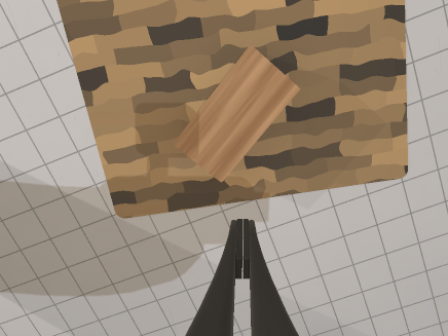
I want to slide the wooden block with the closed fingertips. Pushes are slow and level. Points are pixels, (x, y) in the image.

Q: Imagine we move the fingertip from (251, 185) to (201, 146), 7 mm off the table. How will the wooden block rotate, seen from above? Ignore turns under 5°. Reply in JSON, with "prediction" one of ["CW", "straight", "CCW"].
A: {"prediction": "CW"}

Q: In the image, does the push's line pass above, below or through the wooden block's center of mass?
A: Below it

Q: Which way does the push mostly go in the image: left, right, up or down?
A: left
